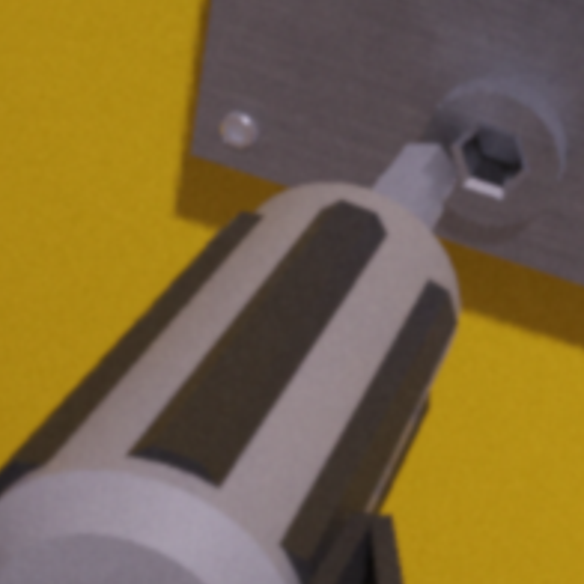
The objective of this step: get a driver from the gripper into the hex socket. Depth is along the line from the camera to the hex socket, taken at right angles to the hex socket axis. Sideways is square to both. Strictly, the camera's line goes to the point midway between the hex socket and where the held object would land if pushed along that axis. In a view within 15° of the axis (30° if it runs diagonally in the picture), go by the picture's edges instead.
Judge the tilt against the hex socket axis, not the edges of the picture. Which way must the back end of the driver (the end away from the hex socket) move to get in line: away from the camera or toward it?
Away from the camera

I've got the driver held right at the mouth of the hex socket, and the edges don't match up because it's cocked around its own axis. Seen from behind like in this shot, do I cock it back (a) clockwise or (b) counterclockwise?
a
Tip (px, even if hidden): [427, 171]
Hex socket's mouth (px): [490, 160]
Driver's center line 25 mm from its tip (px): [377, 246]
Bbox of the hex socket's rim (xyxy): [460, 129, 521, 189]
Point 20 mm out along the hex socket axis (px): [457, 221]
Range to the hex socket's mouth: 20.5 cm
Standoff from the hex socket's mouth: 0.0059 m
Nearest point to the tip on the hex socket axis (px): [481, 177]
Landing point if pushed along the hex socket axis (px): [438, 154]
